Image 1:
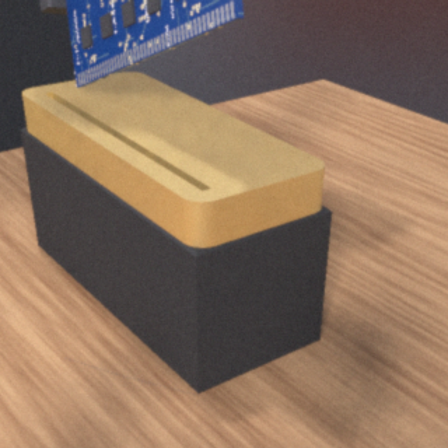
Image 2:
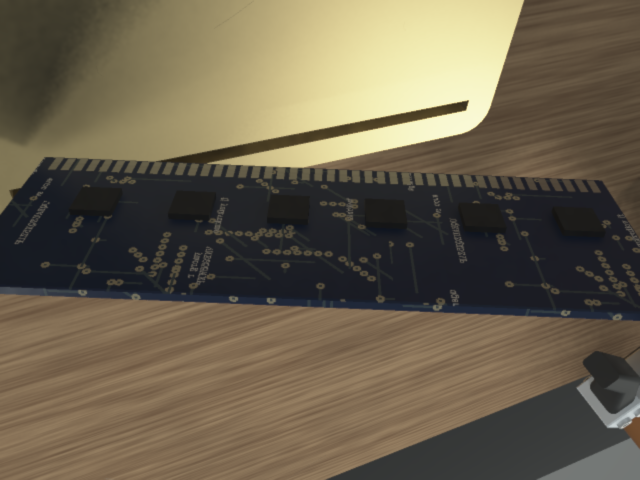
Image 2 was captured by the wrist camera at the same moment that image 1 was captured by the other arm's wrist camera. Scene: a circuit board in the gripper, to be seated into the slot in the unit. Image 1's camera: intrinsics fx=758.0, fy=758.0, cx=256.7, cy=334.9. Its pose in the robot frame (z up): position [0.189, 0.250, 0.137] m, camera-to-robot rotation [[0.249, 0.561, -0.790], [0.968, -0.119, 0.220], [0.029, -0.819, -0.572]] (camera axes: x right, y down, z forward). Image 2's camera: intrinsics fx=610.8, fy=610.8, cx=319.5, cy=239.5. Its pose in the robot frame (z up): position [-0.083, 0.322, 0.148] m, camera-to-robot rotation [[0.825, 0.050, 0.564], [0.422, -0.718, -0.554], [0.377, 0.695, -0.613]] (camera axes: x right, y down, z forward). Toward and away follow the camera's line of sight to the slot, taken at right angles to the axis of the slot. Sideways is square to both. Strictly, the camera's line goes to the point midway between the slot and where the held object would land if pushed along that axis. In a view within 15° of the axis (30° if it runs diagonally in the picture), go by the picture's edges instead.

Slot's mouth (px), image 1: (116, 134)
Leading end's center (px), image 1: (146, 59)
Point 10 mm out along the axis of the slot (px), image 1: (114, 100)
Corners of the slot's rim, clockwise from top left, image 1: (45, 94), (53, 92), (209, 187), (200, 189)
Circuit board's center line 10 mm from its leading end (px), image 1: (142, 21)
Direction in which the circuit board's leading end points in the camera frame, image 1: [0.09, 0.98, 0.17]
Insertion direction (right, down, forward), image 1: [-0.03, 0.82, 0.57]
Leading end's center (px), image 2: (323, 172)
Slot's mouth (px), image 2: (266, 145)
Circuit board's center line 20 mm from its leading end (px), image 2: (319, 247)
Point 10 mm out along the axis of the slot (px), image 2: (283, 178)
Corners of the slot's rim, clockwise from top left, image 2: (15, 188), (465, 100), (462, 111), (20, 201)
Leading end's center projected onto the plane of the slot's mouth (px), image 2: (280, 102)
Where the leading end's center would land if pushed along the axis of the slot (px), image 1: (150, 131)

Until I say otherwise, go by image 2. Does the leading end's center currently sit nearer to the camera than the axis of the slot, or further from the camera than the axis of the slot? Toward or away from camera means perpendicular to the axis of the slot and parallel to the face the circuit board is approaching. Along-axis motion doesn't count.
Nearer

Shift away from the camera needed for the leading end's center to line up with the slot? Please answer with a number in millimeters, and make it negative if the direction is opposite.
7.3

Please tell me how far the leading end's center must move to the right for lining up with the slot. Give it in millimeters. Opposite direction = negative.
-6.4

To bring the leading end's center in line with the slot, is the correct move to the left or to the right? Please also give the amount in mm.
6.4 mm left

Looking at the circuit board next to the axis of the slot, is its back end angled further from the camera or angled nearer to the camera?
Nearer

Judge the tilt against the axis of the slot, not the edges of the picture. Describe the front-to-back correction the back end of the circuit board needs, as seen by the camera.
Leaning away from the camera

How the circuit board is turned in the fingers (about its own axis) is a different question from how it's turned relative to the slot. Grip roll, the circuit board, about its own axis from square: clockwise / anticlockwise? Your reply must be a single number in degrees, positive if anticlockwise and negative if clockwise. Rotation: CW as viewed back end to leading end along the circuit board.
0

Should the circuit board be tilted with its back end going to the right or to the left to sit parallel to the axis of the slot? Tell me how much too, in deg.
17° right

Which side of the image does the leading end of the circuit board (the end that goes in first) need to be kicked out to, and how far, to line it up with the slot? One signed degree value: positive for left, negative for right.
17°
